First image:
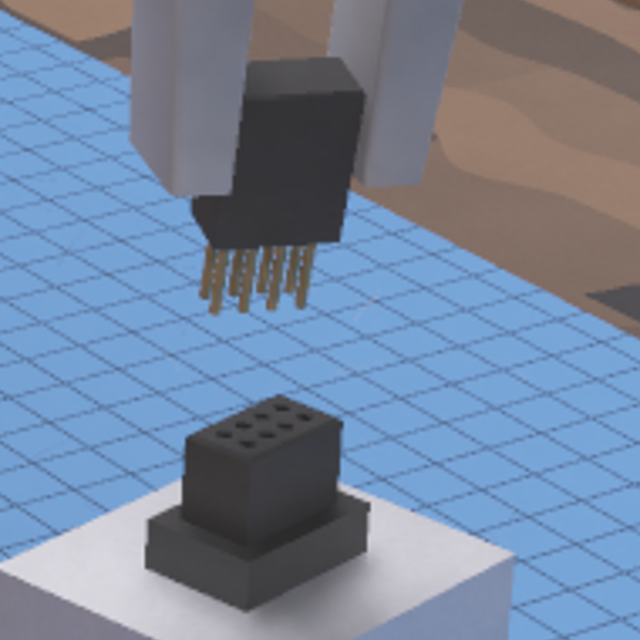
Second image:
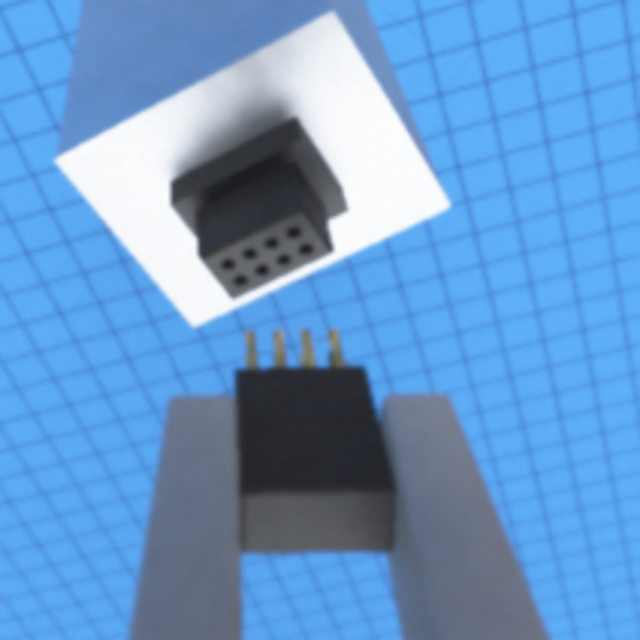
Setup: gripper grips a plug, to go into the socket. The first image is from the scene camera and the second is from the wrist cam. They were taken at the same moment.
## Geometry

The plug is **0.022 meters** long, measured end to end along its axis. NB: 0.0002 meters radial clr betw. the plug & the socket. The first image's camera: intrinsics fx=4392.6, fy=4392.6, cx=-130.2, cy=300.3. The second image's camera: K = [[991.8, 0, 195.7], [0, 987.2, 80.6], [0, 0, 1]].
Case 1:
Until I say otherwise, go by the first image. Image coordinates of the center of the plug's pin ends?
(252, 301)
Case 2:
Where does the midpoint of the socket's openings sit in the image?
(264, 425)
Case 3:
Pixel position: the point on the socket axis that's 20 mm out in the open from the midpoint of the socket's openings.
(278, 206)
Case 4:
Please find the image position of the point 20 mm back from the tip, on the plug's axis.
(286, 95)
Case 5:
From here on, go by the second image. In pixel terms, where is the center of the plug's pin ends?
(291, 345)
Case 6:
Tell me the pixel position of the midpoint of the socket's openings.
(267, 257)
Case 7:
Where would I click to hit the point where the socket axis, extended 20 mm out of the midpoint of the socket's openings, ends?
(288, 412)
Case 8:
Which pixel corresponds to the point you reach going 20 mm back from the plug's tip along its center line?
(315, 506)
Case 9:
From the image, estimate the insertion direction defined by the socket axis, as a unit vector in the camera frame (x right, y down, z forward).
[-0.03, -0.50, 0.87]
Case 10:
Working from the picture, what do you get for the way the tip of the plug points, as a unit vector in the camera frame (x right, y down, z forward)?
[0.00, -0.34, 0.94]
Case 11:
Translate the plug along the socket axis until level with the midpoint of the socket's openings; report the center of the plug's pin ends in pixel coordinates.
(279, 267)
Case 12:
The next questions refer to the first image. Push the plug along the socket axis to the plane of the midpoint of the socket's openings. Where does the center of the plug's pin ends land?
(244, 419)
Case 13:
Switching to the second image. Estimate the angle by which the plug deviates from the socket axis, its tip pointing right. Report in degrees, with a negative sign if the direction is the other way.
0
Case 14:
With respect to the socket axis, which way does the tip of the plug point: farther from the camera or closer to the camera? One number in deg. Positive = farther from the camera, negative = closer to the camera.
+10
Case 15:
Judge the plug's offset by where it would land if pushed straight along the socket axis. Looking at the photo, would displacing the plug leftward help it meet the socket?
Yes
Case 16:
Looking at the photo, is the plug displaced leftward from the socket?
No
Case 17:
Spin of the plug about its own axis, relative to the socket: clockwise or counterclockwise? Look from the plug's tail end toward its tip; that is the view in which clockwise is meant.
Clockwise
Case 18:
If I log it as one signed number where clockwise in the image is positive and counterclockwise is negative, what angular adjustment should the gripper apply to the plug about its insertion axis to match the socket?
-30°
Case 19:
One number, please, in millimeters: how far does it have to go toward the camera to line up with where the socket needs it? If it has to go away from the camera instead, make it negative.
+1.5 mm
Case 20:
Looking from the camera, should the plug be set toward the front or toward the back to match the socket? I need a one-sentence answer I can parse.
It should be set toward the front.
